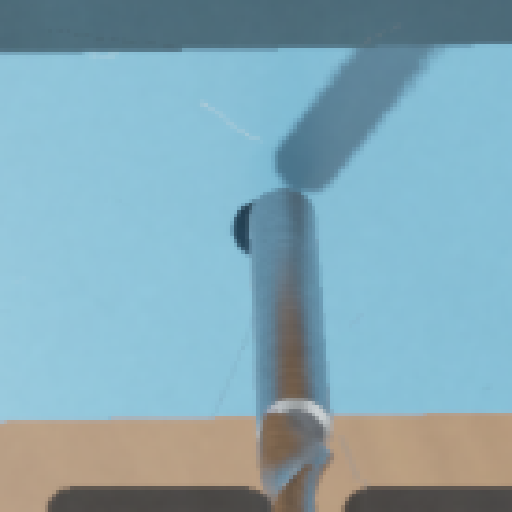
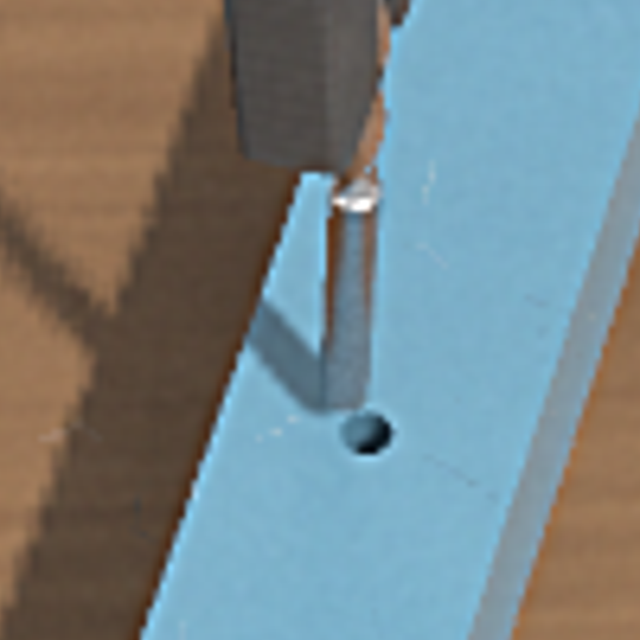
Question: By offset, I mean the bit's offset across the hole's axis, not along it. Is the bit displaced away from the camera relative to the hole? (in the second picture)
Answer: Yes

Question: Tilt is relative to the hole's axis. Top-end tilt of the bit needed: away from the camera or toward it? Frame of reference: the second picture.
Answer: The top end needs tilting 1.7° toward the camera.

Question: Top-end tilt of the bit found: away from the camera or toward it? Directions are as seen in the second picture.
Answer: The top end is tilted 1.7° away from the camera.

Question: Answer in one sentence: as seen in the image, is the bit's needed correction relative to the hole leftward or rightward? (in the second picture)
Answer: Its needed correction is rightward.

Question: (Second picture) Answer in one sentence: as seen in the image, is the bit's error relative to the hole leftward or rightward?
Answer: Its error is leftward.

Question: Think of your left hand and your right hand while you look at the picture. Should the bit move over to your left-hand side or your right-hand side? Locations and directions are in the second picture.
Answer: It should move over to the right-hand side.
